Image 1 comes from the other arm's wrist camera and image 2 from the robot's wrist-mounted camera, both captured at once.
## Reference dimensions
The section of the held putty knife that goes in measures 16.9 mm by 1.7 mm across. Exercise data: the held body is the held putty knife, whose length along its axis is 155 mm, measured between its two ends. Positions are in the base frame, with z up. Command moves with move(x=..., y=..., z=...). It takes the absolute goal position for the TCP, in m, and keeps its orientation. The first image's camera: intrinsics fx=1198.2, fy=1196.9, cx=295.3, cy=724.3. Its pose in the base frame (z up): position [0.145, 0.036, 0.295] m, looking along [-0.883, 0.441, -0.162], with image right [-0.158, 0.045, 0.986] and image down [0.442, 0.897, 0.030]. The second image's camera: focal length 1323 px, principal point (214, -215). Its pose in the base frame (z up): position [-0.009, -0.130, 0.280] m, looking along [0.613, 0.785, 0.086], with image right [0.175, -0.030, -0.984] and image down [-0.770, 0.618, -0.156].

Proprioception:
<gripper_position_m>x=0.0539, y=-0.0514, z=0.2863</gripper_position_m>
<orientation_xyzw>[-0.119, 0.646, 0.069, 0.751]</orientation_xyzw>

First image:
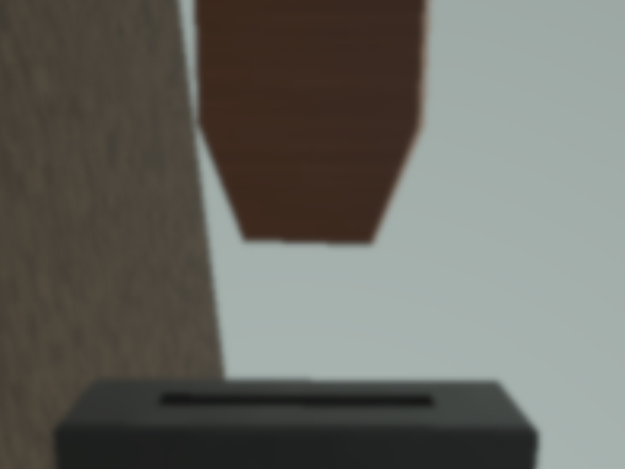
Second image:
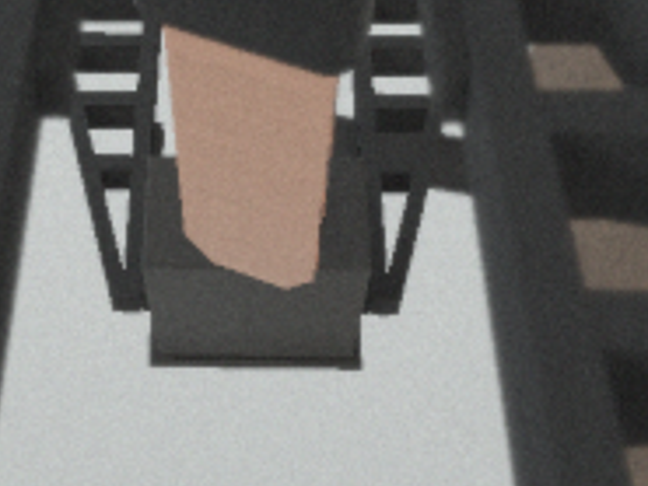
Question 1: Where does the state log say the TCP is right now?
x=0.0539, y=-0.0514, z=0.2863
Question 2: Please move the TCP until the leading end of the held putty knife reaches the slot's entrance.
move(x=0.0657, y=-0.0421, z=0.2869)
